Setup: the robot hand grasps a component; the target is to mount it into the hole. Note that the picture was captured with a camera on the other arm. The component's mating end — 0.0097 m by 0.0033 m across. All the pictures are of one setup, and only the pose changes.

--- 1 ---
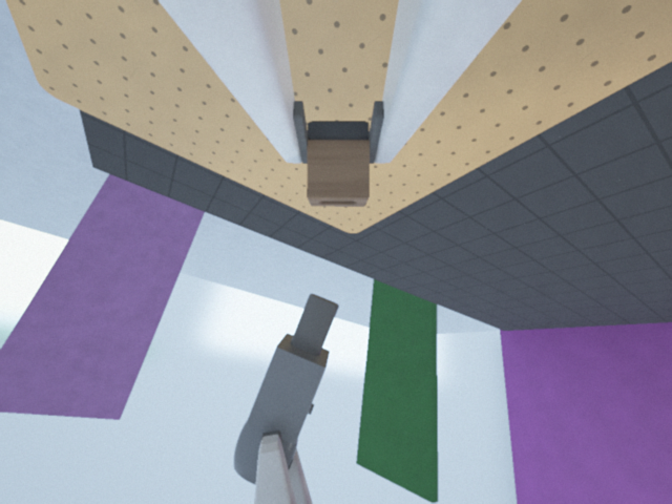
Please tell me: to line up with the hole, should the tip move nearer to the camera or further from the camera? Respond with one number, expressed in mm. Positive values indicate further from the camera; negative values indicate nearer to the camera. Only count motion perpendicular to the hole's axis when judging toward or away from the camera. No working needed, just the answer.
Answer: 0
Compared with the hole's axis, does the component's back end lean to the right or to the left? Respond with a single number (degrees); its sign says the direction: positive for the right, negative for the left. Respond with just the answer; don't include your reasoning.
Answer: -21.2
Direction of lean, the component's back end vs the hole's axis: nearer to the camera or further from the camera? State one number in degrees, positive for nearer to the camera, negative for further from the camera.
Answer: -5.4
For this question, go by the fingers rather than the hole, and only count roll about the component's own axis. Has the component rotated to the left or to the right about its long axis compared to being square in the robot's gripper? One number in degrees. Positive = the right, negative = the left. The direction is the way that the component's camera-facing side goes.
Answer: -8.5
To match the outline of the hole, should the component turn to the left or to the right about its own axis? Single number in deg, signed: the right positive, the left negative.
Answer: 2.5
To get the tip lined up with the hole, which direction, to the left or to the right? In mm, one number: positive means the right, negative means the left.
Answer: 4
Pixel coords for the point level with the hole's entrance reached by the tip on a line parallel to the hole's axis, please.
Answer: (325, 202)
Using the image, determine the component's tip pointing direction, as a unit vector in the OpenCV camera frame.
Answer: [0.37, -0.93, -0.03]
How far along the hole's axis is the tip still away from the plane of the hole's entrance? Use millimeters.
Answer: 30 mm

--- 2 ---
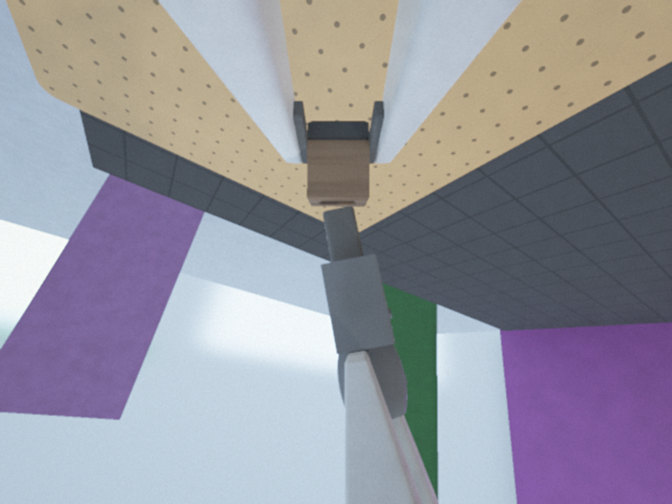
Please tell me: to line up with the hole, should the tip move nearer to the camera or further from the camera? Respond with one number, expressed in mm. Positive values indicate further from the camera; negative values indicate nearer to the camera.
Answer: 2
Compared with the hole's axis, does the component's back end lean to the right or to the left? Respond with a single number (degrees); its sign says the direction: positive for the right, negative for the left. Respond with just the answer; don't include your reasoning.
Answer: 11.0
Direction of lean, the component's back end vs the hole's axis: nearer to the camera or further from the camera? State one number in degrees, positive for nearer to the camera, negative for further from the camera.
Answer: 7.8
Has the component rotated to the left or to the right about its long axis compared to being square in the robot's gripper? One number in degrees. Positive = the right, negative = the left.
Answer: 9.6
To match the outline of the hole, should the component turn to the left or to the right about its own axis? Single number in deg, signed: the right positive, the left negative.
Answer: 1.9
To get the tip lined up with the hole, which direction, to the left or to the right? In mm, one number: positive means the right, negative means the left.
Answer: 0
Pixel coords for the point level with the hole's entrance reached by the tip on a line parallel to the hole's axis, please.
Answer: (337, 201)
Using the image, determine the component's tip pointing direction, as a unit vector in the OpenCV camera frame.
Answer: [-0.18, -0.96, 0.19]
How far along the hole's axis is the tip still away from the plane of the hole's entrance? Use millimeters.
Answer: 3 mm

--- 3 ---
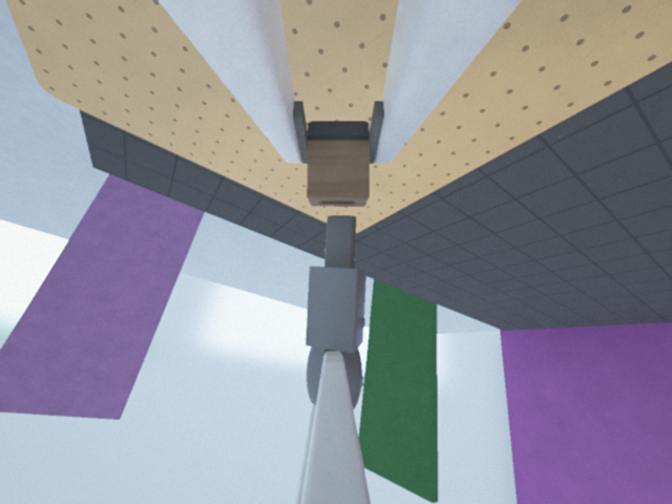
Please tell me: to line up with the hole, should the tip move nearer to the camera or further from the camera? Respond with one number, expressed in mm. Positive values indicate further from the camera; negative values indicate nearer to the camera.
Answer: -3
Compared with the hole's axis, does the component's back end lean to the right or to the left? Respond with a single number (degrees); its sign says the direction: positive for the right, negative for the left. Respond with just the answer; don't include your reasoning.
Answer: -2.6
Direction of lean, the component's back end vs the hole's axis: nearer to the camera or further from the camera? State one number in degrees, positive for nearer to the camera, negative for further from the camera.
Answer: -0.2
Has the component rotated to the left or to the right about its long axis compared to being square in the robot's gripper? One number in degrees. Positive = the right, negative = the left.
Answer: -20.8
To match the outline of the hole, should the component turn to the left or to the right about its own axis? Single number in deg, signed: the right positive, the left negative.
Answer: 16.6
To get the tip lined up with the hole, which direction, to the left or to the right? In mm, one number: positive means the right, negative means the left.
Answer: -1
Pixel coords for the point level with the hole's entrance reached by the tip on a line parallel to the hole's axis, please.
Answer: (341, 204)
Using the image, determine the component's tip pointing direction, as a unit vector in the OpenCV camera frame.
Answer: [0.05, -1.00, 0.05]
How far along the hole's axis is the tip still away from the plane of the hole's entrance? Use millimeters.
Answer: 4 mm
